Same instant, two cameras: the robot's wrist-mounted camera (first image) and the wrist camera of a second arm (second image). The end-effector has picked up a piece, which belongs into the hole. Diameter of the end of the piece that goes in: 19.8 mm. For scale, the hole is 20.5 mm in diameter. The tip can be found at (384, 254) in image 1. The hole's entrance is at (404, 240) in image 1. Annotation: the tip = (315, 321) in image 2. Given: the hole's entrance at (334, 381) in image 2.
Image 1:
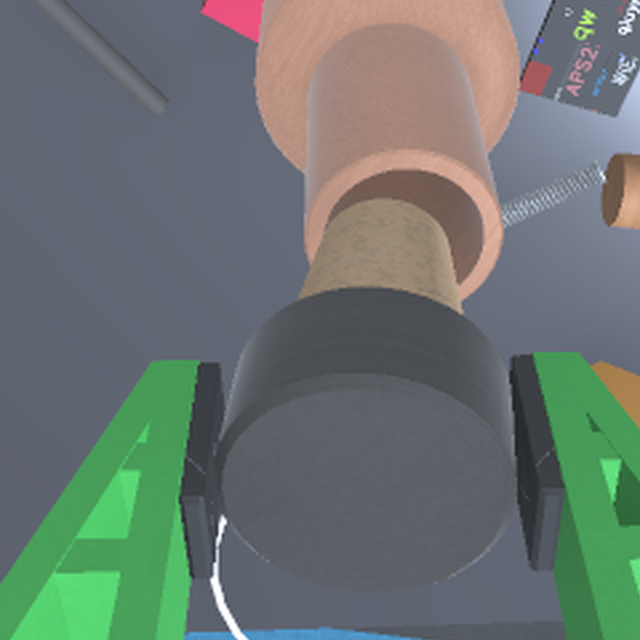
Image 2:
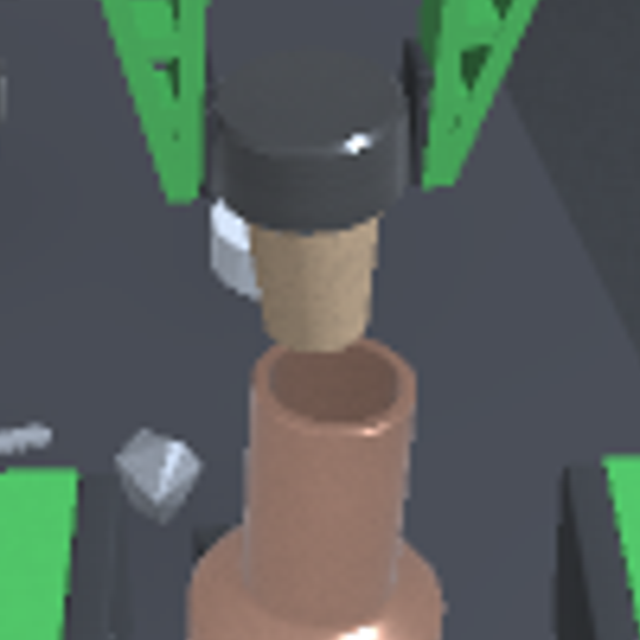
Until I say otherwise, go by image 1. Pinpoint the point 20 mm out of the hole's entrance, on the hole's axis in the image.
(414, 335)
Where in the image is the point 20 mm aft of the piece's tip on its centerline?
(375, 360)
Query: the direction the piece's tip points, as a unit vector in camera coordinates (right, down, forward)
[0.07, -0.59, 0.80]
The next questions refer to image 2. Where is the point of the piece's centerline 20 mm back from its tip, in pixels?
(311, 213)
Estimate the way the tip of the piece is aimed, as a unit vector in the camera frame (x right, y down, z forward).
[0.03, 0.77, 0.64]
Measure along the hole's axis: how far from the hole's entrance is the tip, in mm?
9.0 mm
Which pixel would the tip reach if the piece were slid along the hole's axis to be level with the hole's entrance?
(312, 367)
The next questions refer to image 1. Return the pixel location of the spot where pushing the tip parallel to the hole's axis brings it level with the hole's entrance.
(381, 215)
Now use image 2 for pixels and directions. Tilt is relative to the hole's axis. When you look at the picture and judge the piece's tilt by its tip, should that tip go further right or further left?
The tip should go further left.
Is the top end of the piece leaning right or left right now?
Left
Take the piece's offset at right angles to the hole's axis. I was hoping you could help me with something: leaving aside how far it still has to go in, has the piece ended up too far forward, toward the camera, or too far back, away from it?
back
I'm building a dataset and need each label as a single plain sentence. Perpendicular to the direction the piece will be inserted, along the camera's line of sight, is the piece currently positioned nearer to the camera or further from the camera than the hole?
It is positioned further from the camera.
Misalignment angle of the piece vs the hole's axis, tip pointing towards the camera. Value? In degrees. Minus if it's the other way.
-1
